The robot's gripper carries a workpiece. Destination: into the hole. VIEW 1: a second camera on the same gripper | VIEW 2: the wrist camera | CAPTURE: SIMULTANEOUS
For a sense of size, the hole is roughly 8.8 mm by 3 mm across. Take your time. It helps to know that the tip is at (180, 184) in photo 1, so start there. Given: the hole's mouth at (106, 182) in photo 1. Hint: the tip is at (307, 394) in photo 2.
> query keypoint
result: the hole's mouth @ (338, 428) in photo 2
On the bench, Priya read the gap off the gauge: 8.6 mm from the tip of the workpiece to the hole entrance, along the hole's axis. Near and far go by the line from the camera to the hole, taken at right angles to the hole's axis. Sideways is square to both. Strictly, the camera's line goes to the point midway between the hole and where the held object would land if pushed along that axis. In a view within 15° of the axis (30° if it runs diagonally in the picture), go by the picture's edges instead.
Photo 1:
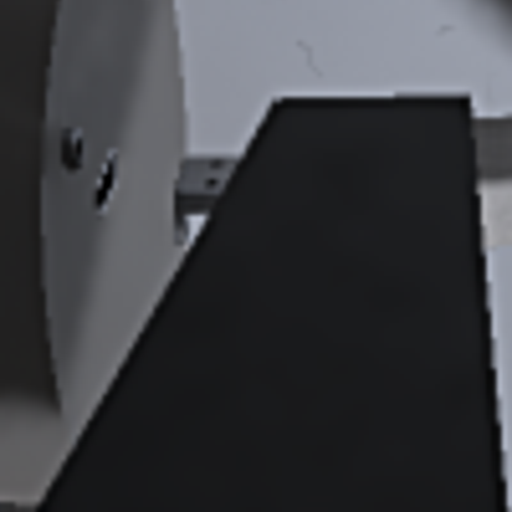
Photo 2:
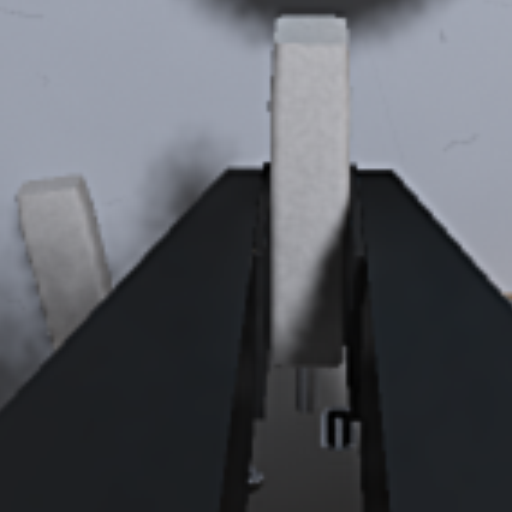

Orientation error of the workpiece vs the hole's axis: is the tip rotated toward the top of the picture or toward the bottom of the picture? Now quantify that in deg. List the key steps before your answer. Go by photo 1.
Tip at (180, 184)
20 mm back along its center line: (397, 184)
If it were straight, that would be at (397, 184)
The difference has a component of 0.5 px toward the top of the picture
At about 10.5 px/mm, that's 0.5 / 10.5 = 0.0 mm
Its rear end leans asin(0.0 / 20) = 0° that way
Answer: 0°
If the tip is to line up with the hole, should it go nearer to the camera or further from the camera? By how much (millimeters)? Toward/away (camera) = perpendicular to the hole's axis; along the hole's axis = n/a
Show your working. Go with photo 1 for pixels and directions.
Photo 1: tip at (180, 184), hole at (106, 182)
Photo 2: tip at (307, 394), hole at (338, 428)
Let g be the gap along the axis, d the offset away from photo 1's camera, and s the offset downward in photo 1
s ≈ -0.1 mm
In photo 1 it looks 6.8 mm out along the axis: 0.97 g + 0.23 d = 6.8
In photo 2 it looks -3.7 mm across the axis (right is positive): 0.5 d + 0.86 s = -3.7
Solving: g = 8.7 mm, d = -7.2 mm
Answer: further, 7.2 mm
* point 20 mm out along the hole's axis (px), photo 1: (311, 186)
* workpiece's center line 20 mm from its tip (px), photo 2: (309, 234)
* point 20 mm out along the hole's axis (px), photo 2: (343, 282)
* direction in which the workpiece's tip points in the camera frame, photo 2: [0.00, 0.93, 0.38]
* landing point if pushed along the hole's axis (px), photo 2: (306, 456)
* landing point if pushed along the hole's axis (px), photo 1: (89, 181)
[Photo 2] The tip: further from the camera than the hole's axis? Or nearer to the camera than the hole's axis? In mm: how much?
nearer, 6.1 mm
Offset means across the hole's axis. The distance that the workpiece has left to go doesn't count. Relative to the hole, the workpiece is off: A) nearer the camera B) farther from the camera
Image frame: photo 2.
A
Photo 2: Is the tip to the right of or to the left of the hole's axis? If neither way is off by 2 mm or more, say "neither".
left
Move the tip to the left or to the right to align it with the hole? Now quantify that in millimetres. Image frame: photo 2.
right, 3.8 mm
